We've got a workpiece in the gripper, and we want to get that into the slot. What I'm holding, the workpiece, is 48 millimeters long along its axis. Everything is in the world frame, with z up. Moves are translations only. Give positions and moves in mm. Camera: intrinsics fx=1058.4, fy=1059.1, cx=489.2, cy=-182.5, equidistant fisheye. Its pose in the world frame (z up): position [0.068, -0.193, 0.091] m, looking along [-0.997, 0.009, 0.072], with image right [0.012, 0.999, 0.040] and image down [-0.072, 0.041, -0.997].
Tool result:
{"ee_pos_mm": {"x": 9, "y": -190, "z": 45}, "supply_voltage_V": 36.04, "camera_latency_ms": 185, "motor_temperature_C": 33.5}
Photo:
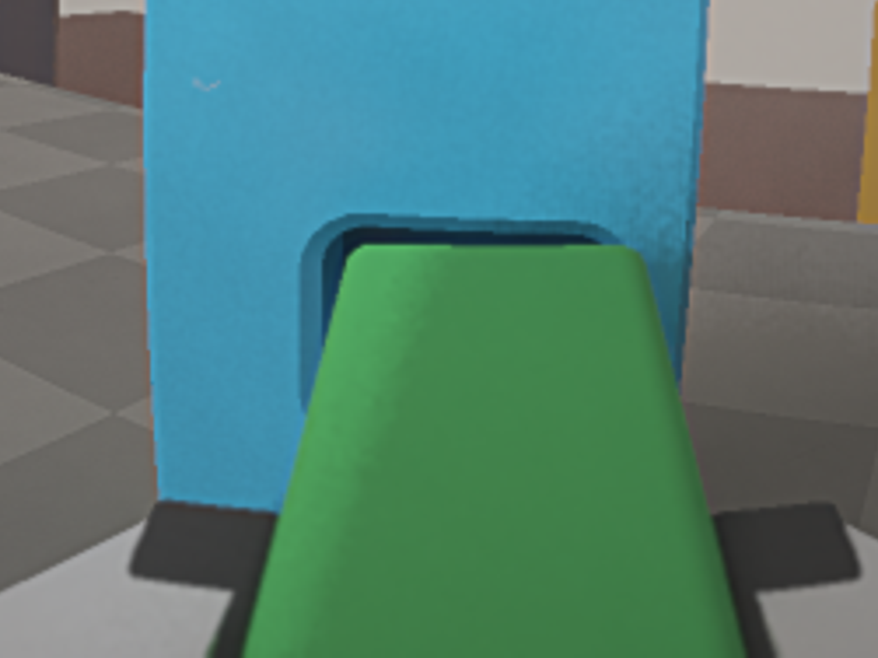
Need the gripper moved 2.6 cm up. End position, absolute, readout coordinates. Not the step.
{"x": 9, "y": -190, "z": 71}
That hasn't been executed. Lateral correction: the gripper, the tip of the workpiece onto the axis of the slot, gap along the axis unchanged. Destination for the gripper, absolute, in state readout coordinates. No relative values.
{"x": 9, "y": -193, "z": 38}
